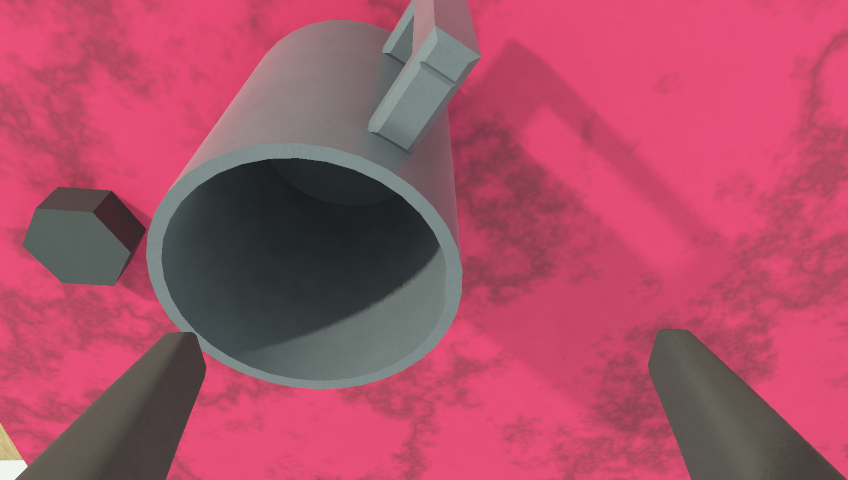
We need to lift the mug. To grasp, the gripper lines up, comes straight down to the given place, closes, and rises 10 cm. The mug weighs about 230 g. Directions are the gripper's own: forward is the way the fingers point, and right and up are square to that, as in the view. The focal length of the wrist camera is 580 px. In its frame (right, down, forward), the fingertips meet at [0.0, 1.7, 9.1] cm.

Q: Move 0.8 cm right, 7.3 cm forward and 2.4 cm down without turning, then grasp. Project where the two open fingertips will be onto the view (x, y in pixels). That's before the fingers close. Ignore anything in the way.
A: [330, 223] and [580, 222]

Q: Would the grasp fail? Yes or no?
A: No
